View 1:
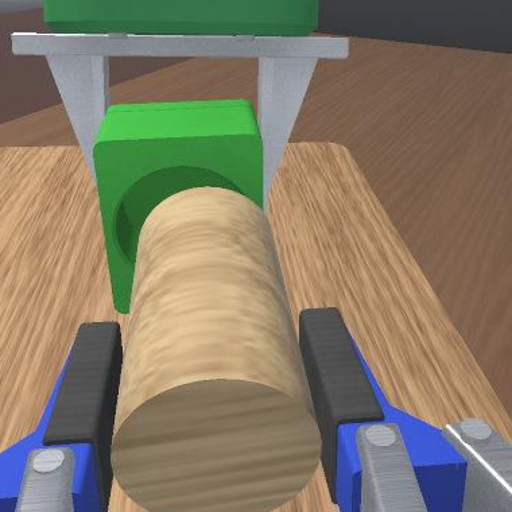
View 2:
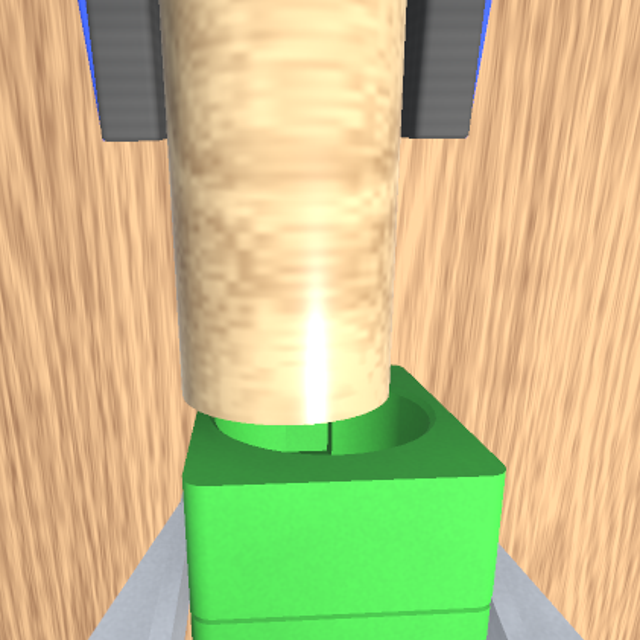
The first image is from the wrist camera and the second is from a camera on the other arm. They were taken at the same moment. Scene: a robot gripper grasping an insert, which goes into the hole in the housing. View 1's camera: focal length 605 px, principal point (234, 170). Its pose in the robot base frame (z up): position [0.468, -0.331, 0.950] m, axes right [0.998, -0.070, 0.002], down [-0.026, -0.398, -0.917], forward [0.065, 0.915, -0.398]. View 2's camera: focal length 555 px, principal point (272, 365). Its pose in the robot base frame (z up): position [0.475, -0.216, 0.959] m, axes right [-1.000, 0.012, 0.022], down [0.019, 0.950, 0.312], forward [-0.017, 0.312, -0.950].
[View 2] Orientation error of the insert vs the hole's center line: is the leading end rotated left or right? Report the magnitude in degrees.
0 deg

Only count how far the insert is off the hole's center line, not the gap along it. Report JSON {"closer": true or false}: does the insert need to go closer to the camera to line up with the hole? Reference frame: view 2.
{"closer": true}

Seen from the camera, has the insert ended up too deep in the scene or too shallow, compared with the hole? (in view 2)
Too deep

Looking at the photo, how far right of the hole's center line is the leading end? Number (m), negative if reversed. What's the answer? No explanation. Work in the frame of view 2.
-0.0067

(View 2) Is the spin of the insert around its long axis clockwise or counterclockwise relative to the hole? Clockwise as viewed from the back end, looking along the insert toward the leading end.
Counterclockwise

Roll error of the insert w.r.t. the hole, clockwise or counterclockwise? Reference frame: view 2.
Counterclockwise
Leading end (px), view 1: (206, 246)
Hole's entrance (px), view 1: (184, 230)
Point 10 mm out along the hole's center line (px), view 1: (183, 249)
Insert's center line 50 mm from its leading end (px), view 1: (213, 375)
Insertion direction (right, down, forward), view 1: [-0.07, -0.44, 0.89]
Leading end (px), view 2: (285, 387)
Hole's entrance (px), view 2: (320, 408)
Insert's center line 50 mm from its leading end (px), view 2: (283, 104)
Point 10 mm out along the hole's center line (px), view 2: (321, 356)
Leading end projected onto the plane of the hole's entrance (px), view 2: (285, 401)
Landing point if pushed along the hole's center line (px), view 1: (206, 241)
